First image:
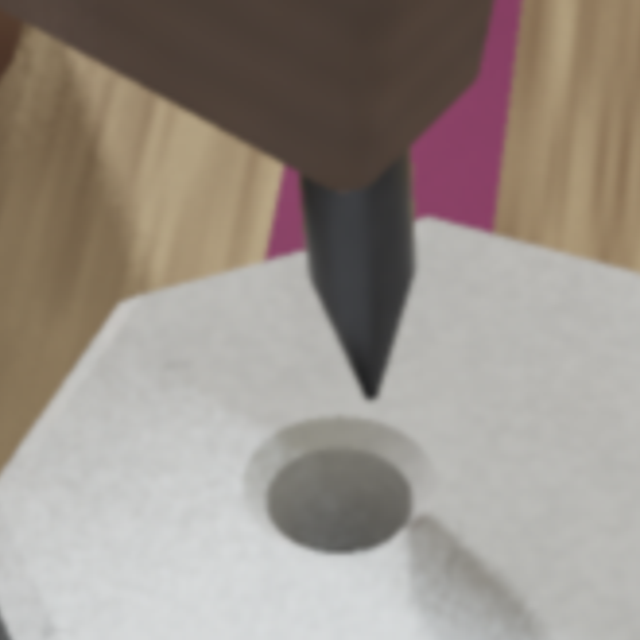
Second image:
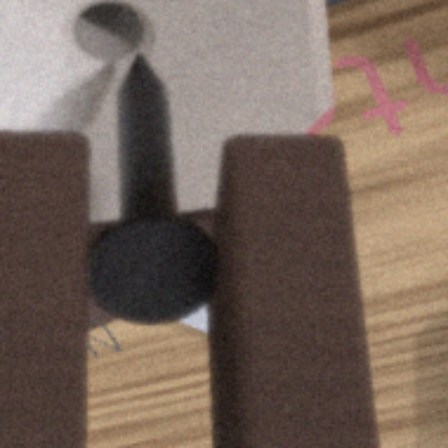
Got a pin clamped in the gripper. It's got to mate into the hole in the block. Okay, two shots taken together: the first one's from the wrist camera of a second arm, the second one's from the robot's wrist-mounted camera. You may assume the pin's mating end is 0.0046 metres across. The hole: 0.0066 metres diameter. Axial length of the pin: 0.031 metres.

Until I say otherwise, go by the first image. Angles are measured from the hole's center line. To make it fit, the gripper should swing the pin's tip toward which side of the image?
Left
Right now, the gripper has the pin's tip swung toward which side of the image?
Right
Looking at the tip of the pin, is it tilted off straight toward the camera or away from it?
Toward
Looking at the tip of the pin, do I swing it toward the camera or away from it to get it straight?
Away
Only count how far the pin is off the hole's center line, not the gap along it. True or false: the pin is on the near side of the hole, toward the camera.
False
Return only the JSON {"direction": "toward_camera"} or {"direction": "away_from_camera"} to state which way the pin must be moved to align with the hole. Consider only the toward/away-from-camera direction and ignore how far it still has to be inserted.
{"direction": "toward_camera"}
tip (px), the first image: (371, 395)
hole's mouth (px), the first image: (339, 484)
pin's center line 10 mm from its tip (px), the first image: (357, 206)
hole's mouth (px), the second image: (108, 38)
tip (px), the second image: (139, 56)
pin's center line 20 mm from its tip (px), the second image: (147, 187)
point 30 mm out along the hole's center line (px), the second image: (108, 267)
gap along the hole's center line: 2.9 mm
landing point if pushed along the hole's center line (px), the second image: (139, 37)
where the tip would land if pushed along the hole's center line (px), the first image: (370, 444)
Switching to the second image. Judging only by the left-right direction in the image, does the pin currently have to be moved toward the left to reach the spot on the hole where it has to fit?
Yes
